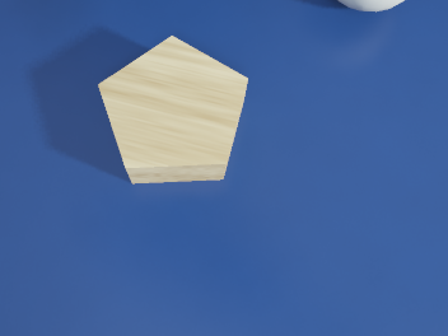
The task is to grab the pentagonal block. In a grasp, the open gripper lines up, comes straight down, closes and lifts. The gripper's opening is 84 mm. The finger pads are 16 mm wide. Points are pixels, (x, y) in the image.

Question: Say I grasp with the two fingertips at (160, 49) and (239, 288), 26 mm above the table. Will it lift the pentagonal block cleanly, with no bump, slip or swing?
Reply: No.
